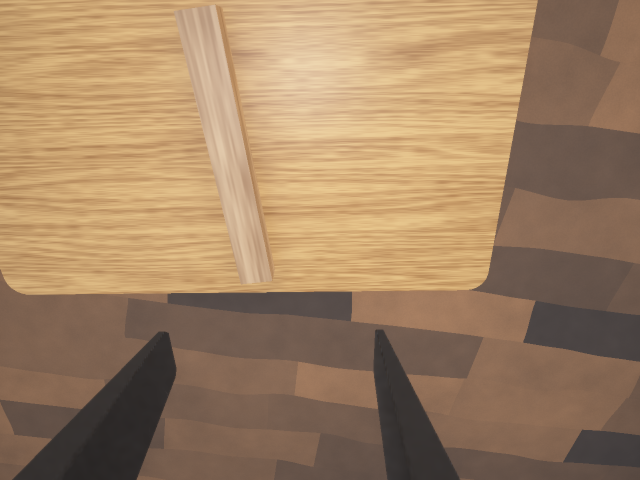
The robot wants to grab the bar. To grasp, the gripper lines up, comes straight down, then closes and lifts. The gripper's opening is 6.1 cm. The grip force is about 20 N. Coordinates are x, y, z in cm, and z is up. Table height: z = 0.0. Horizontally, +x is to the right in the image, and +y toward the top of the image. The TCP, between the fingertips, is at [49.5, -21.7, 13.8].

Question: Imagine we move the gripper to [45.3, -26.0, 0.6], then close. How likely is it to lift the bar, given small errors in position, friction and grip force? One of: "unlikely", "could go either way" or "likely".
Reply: likely

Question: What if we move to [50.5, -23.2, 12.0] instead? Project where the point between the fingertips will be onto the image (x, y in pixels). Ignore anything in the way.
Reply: [309, 351]

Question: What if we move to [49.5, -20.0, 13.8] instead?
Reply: [270, 303]

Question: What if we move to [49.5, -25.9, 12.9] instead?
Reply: [281, 424]
